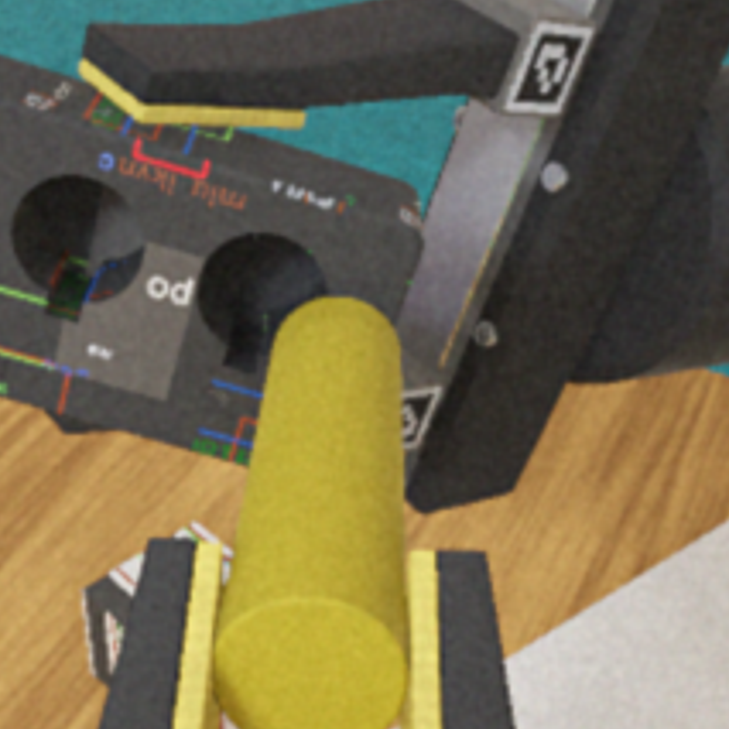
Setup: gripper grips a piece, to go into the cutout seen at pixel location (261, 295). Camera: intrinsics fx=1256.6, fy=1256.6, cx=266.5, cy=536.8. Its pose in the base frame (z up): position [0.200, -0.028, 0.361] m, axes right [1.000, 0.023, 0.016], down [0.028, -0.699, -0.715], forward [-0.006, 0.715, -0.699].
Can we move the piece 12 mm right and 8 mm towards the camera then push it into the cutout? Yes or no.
No. That move goes the wrong way. Tilt the piece's back end 4° away from the camera, pivoting on its leading end. Turn it 5° counterclockwise, as seen from its back end. Shift the piece 12 mm left and 8 mm towards the camera. Then push it straight in.
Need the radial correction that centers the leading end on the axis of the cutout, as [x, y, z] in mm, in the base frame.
[-11.3, 1.9, 8.1]
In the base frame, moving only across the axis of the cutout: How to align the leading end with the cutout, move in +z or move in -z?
+z
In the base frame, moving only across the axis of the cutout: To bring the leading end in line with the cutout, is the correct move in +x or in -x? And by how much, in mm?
-x, 11 mm
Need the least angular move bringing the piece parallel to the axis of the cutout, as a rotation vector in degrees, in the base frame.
[4, 0, 1]
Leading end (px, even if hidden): (336, 357)
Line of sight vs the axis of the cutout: 24°
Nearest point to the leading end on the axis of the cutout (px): (261, 301)
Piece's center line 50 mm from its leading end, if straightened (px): (329, 554)
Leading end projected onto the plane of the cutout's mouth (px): (336, 351)
